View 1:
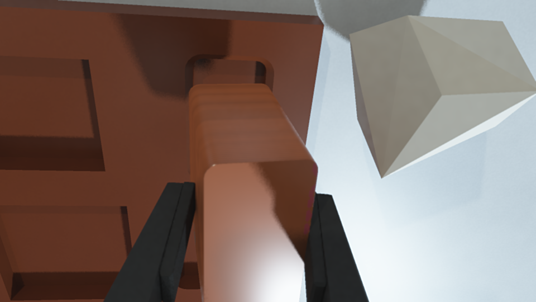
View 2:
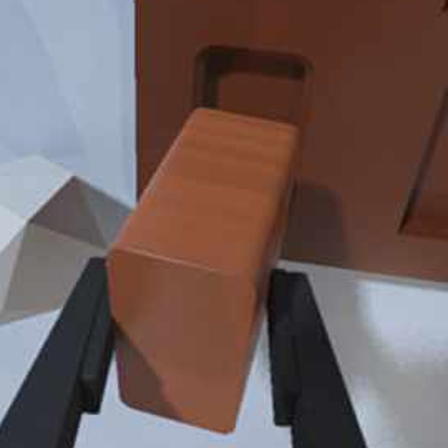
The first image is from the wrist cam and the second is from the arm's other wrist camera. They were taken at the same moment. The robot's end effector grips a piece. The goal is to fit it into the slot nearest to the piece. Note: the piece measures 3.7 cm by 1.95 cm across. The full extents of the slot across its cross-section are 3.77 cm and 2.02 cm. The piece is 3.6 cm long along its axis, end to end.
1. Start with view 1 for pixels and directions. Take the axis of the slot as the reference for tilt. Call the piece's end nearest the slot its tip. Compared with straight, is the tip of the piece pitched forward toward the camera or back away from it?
The tip is pitched back away from the camera.
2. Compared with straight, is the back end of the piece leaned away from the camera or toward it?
Toward the camera
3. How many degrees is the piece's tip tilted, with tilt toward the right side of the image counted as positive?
-8°
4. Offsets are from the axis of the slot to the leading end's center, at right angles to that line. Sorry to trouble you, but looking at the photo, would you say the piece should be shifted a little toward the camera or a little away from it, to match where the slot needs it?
away
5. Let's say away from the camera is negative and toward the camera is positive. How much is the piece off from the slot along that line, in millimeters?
+2.0 mm
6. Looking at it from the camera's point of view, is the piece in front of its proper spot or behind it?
front
